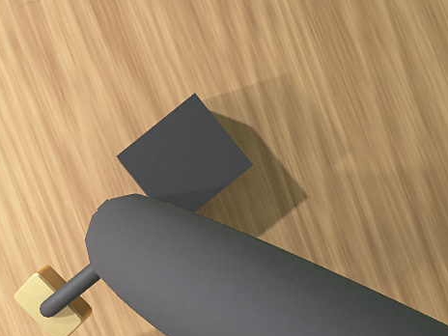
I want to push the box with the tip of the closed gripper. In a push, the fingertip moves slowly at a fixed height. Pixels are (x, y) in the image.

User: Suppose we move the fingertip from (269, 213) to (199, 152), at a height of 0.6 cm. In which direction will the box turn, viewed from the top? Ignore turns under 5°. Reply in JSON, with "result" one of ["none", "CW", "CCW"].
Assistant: {"result": "CCW"}
